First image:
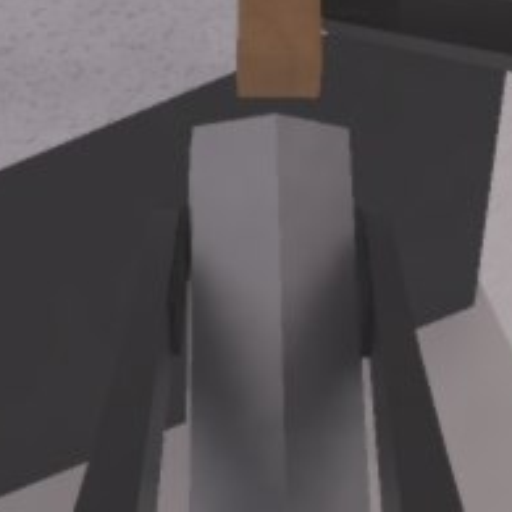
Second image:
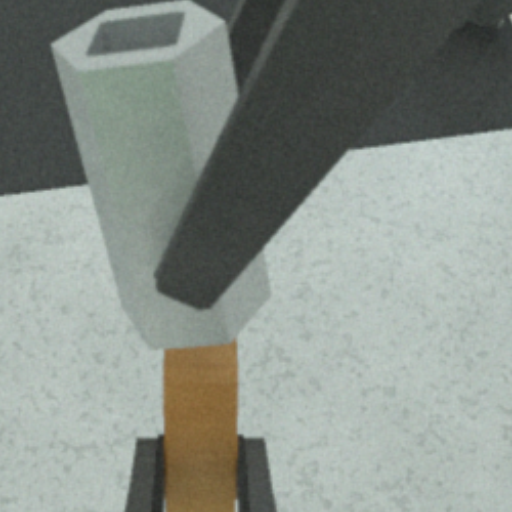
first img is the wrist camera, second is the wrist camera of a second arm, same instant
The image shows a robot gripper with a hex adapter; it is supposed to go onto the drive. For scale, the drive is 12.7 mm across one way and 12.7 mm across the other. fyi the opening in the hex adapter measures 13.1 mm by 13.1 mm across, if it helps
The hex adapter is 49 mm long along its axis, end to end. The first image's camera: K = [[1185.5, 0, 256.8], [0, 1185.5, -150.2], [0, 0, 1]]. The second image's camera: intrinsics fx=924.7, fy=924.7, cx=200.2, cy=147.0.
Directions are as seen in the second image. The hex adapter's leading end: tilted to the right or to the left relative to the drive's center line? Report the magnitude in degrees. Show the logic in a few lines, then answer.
Leading end at [196, 303]
30 mm back along its center line: [162, 149]
If it were straight, that would be at [195, 144]
The difference has a component of 33.4 px to the left
At about 6.56 px/mm, that's 33.4 / 6.56 = 5.1 mm
Its back end leans asin(5.1 / 30) = 10° that way, so its leading end points to the right
Answer: right, 10°

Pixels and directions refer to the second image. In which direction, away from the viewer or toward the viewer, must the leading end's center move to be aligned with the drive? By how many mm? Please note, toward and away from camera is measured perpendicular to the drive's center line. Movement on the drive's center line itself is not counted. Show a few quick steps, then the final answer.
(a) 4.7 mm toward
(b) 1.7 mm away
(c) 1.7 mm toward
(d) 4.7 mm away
The second image: leading end at [196, 303], drive at [200, 357]
The first image: leading end at [267, 140], drive at [278, 77]
Let g be the gap along the axis, d the offset away from the second image's camera, and s the offset to the right in the second image
s ≈ -0.8 mm
In the second image it looks 8.8 mm out along the axis: 0.76 g + 0.64 d = 8.8
In the first image it looks -1.7 mm across the axis (right is positive): -1.0 d + 0.02 s = -1.7
Solving: g = 10.2 mm, d = 1.7 mm
Answer: c

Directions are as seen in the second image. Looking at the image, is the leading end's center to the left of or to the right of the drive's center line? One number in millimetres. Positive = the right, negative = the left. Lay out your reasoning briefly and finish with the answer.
Leading end at [196, 303], drive at [200, 357]
Gap along the axis ≈ 10.0 mm
Pushed straight on, it lands at [196, 350]
Its miss has a component of 4.4 px to the left
Scale that way ≈ 5.82 px/mm
Offset = 4.4 / 5.82 = 0.8 mm
Answer: -0.8

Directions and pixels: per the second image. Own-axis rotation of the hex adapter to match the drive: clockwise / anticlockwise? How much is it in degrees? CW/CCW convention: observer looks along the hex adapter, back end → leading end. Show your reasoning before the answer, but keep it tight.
Across its leading end, its midline runs from [126, 309] to [267, 297]
Matched to the drive, that would run from [126, 313] to [266, 293]
So it's rolled about 5° clockwise
Answer: anticlockwise, 5°

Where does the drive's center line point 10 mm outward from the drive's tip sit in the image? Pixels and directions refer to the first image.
[278, 137]

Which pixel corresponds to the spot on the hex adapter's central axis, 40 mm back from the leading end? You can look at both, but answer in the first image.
[273, 444]

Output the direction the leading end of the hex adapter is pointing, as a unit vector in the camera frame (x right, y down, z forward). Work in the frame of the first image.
[-0.02, -0.86, 0.51]

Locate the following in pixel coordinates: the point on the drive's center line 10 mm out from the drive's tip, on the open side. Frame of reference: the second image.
[200, 310]

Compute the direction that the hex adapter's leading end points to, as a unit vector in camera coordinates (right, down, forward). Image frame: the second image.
[0.17, 0.86, 0.48]

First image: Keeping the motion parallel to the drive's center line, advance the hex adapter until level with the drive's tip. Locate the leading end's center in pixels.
[267, 79]
